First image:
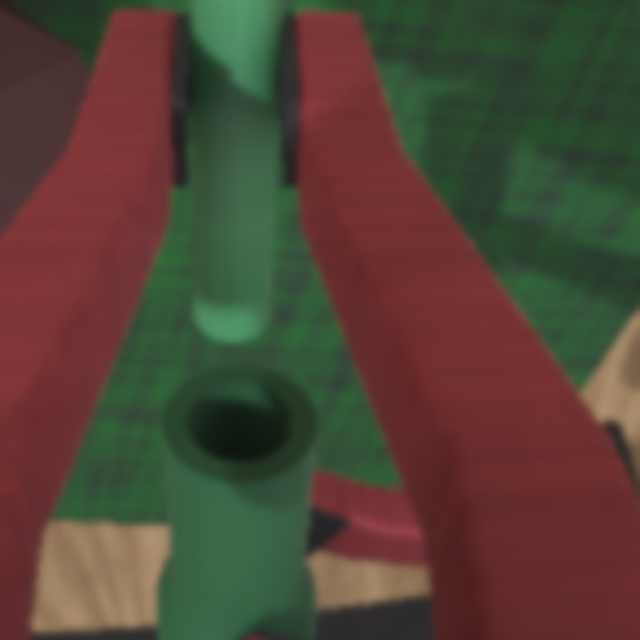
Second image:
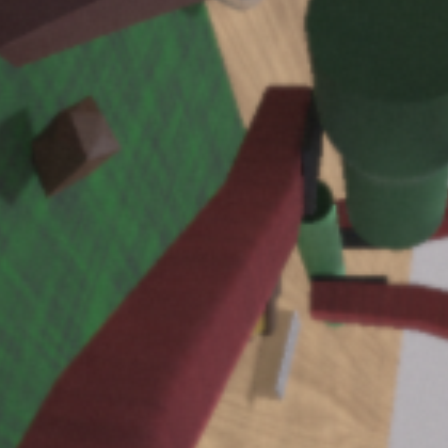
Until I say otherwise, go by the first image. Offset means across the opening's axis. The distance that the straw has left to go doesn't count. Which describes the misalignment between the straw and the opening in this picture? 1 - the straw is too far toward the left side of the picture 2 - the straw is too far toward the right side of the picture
1

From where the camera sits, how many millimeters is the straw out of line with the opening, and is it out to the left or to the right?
1.2 mm, to the left

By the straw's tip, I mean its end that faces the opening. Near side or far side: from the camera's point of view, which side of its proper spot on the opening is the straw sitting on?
Far side

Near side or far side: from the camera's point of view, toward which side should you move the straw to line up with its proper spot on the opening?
Near side
